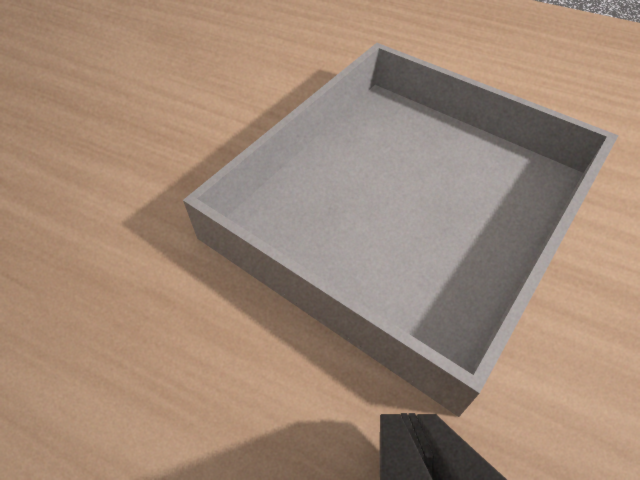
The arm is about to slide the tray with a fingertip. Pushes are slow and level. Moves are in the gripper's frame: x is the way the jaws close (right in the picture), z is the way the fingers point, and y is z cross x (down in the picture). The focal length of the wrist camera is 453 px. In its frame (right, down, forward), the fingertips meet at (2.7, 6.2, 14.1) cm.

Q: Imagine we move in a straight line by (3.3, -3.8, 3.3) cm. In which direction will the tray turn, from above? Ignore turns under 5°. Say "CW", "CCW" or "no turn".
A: CCW
